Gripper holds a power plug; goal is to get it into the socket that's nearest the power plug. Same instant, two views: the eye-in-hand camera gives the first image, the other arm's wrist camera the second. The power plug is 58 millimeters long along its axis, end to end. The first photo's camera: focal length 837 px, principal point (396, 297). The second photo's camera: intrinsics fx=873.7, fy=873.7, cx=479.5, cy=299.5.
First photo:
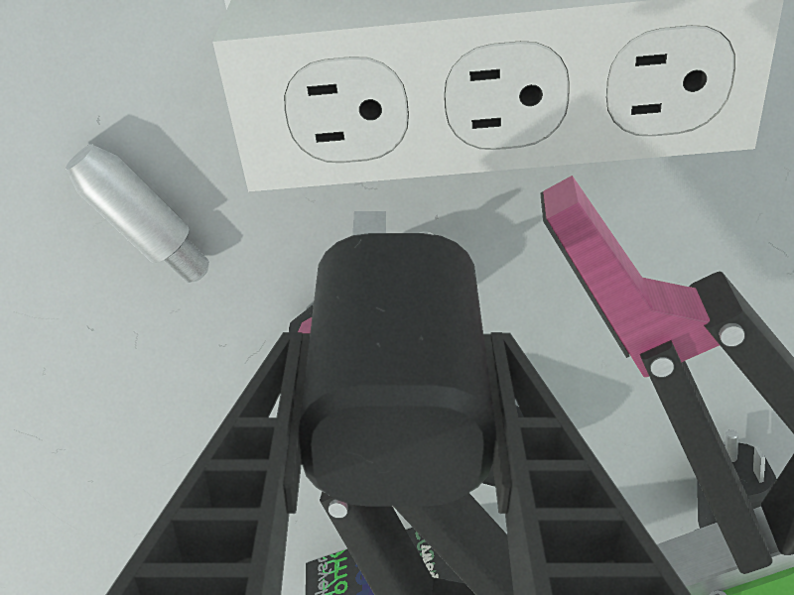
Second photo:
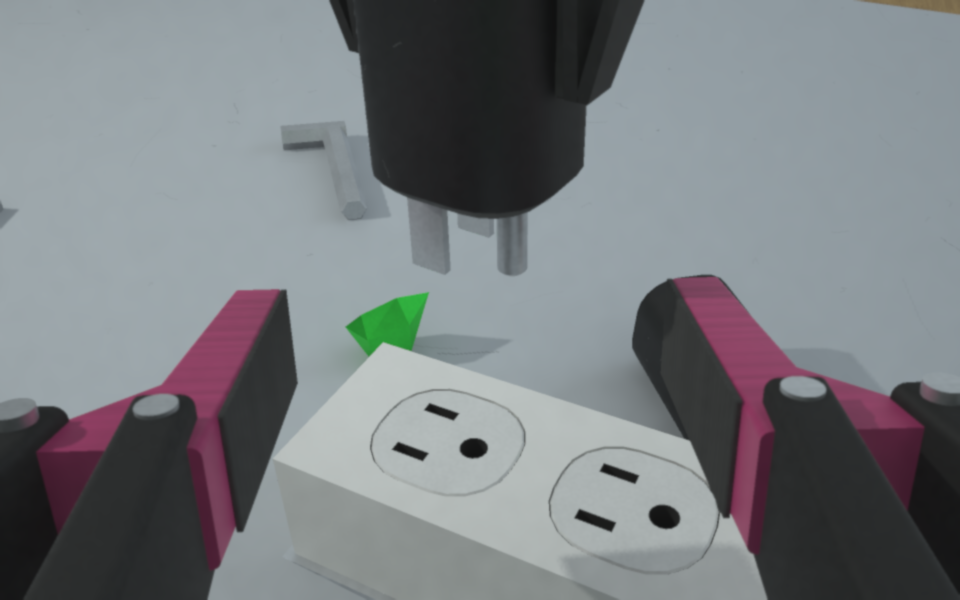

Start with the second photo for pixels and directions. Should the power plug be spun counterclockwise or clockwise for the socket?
Counterclockwise
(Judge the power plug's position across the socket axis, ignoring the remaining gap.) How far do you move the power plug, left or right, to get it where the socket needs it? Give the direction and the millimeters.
7.4 mm left
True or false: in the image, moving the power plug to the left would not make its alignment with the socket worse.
True
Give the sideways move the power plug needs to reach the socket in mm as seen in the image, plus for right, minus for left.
-7.4 mm
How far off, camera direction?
10.1 mm too close to the camera.
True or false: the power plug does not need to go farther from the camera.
False
